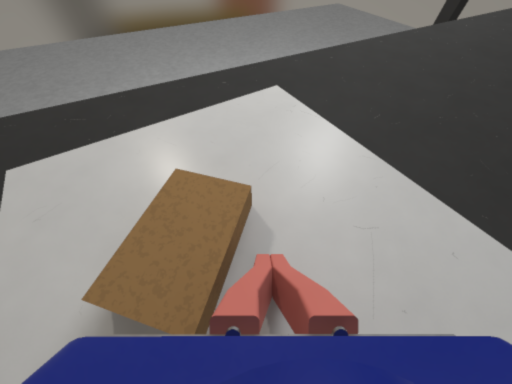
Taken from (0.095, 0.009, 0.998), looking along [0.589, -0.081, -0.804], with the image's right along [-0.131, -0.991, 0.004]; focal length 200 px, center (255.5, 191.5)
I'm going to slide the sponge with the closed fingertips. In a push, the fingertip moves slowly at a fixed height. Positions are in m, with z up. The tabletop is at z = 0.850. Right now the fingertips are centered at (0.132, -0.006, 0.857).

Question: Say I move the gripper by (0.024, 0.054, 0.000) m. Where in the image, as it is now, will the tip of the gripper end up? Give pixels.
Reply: (191, 245)

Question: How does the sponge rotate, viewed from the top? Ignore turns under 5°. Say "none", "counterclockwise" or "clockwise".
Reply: none

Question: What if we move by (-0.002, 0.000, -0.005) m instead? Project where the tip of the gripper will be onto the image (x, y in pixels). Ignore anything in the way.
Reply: (269, 273)

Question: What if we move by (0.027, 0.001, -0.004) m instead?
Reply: (262, 234)

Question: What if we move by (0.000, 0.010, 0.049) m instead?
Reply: (255, 241)

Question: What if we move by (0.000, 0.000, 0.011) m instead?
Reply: (270, 263)

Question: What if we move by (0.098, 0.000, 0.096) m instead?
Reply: (250, 50)
